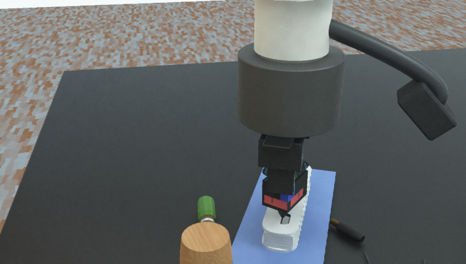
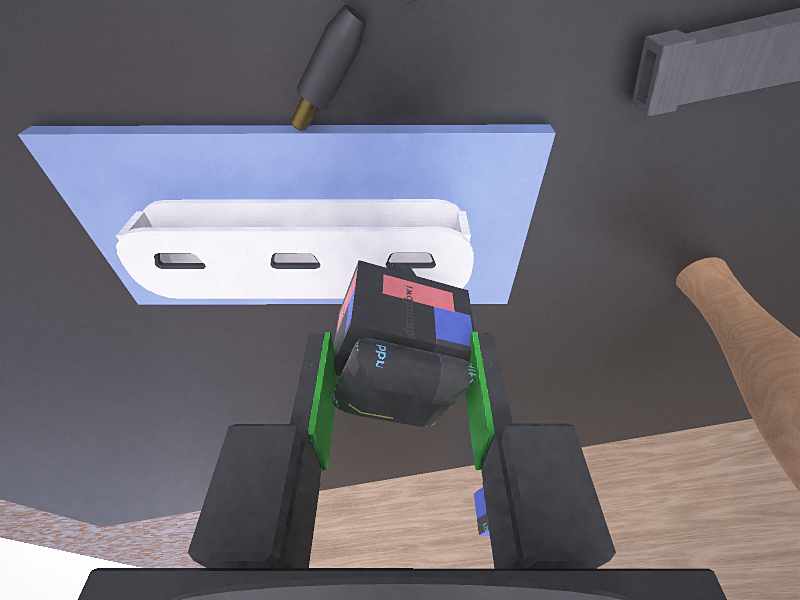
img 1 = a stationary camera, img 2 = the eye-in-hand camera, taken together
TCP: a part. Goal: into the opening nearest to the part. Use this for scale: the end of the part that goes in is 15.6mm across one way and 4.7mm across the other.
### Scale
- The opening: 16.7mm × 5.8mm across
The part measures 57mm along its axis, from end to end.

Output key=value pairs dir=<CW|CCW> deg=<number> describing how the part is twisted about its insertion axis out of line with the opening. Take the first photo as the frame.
dir=CW deg=20
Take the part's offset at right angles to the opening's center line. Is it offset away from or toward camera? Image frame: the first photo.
Away
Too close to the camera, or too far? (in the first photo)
Too far.
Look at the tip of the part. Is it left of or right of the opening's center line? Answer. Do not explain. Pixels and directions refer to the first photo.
Left
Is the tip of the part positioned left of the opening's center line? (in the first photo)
Yes
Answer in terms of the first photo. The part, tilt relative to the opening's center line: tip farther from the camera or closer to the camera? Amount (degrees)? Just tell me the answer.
1° closer
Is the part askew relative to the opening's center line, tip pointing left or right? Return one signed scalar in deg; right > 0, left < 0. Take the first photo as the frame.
1
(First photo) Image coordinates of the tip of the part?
(284, 215)
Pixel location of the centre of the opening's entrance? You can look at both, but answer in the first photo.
(285, 218)
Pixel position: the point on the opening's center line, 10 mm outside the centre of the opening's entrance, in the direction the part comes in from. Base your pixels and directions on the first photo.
(286, 209)
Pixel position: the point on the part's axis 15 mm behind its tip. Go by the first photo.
(284, 201)
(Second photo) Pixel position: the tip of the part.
(401, 266)
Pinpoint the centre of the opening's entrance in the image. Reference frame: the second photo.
(410, 260)
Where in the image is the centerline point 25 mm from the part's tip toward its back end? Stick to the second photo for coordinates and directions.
(401, 318)
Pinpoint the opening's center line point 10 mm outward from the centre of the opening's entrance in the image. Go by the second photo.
(411, 279)
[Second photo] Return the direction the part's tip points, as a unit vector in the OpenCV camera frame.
[0.01, -0.73, 0.69]
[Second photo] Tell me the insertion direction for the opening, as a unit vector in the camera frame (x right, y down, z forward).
[0.00, -0.72, 0.70]
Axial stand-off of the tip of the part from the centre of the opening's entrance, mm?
0.6 mm
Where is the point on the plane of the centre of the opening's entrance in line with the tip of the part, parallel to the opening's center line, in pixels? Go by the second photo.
(401, 265)
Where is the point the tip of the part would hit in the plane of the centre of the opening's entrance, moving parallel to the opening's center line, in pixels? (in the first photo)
(284, 216)
